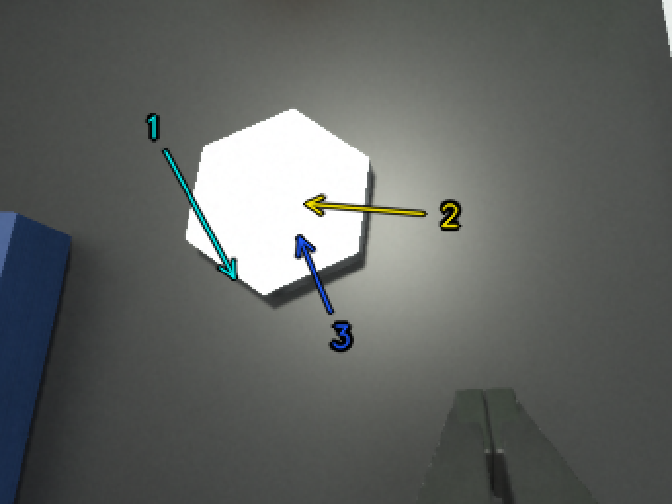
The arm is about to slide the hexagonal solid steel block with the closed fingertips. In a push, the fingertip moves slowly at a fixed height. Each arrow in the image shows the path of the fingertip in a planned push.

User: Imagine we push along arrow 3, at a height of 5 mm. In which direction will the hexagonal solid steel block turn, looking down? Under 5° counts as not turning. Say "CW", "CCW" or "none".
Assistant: none
